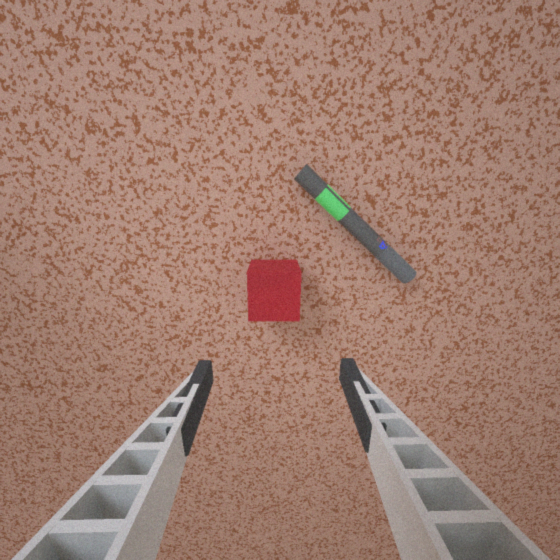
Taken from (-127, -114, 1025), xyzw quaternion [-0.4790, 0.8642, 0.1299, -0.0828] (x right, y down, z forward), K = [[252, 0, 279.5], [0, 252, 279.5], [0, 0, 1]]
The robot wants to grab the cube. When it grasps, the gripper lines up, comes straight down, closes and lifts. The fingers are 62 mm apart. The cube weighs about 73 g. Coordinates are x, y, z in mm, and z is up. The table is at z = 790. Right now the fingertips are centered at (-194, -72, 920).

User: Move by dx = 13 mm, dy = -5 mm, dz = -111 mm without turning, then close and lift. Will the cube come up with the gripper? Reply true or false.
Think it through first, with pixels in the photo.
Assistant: Open fingertips: (238, 277) and (307, 276)
Their height above the table: 19 mm
Way in: clear.
The fingers overlap it by 24 mm from their tips.
Width at the pads: 42 mm
Once gripped, the pads press on it head-on.
Weight: about 73 g
Center of mass: (274, 288), 10 mm horizontally from the middle of where it's gripped
The pads can hold that.
Answer: true

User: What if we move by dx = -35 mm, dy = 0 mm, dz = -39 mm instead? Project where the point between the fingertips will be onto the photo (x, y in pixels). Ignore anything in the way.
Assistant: (303, 369)

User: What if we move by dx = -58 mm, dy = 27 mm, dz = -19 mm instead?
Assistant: (288, 434)
